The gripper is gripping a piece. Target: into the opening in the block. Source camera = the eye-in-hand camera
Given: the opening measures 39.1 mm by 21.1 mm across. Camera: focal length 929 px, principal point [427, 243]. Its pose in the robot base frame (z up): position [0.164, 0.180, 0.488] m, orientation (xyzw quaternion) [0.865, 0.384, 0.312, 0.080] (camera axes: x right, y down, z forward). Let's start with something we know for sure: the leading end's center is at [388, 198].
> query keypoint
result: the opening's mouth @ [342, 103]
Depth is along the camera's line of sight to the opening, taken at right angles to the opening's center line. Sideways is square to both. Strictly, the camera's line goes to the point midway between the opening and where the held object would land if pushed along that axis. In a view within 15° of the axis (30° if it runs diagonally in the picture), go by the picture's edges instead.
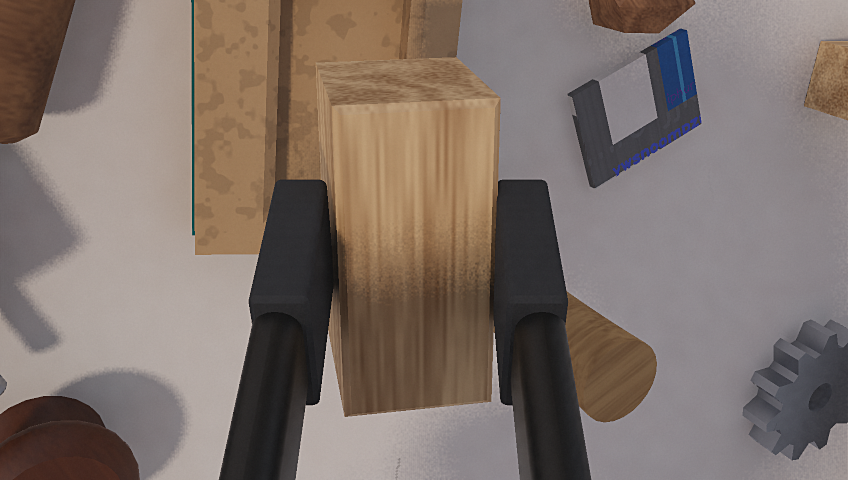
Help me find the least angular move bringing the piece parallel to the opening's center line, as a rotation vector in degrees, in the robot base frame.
[-1, 2, 0]
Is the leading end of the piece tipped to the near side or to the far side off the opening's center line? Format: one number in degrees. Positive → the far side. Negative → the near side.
2
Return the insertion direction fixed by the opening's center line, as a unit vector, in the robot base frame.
[0.18, 0.20, -0.96]
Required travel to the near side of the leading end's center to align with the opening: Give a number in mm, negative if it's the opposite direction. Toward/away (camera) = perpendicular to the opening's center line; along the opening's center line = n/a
0
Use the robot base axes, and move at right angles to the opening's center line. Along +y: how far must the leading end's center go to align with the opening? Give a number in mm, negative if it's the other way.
1
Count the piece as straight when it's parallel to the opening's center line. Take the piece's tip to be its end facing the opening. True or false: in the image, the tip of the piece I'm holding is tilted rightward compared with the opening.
True
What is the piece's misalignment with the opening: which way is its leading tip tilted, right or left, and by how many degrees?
Right, 2 degrees
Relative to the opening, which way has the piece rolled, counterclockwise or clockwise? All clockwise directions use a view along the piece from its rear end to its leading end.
counterclockwise
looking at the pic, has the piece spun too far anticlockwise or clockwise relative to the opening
anticlockwise
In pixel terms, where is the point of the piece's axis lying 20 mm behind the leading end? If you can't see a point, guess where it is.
[416, 263]
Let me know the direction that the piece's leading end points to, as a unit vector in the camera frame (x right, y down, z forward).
[-0.18, -0.38, 0.91]
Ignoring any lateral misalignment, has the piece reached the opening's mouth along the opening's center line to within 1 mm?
no
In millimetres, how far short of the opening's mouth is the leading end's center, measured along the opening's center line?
45 mm
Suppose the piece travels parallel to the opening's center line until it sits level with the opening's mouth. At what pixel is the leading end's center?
[338, 103]
